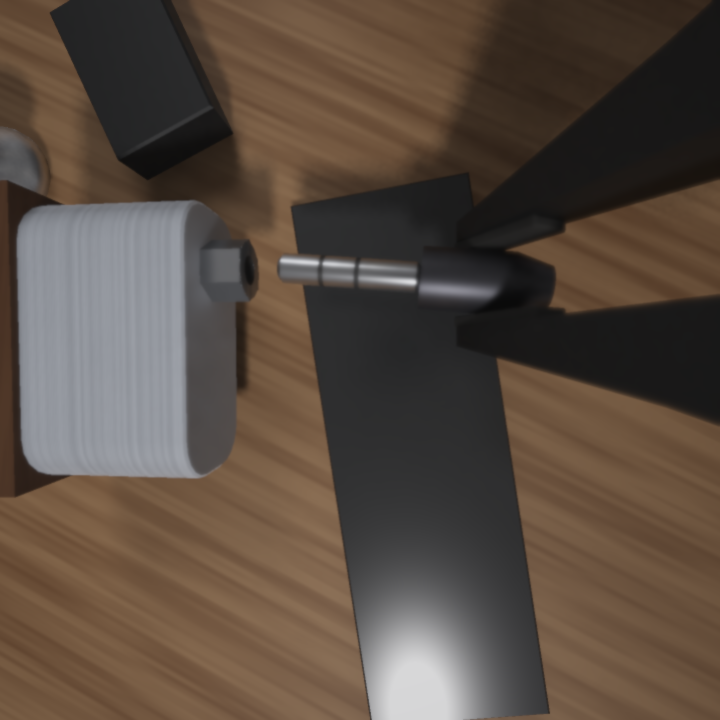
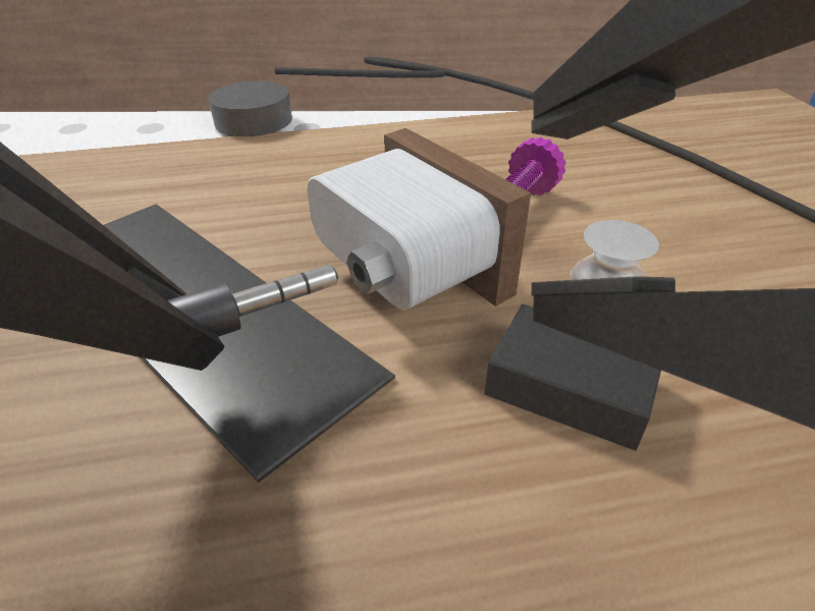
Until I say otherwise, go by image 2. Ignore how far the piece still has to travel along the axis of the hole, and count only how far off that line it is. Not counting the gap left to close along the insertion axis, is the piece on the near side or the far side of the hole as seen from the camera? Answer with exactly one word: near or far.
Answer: near
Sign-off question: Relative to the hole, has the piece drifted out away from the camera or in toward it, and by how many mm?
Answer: In toward the camera, 2.0 mm
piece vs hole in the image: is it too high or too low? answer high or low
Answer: high
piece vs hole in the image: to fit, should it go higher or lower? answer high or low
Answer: low
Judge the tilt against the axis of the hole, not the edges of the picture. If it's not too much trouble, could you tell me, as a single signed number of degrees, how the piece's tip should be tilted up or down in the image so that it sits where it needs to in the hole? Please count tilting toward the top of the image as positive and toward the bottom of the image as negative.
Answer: +6°
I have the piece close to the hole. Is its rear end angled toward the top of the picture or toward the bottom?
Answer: Top
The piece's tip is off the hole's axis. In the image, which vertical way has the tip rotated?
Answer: Down
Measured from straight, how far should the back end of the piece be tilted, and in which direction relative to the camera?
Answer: 2°, toward the camera
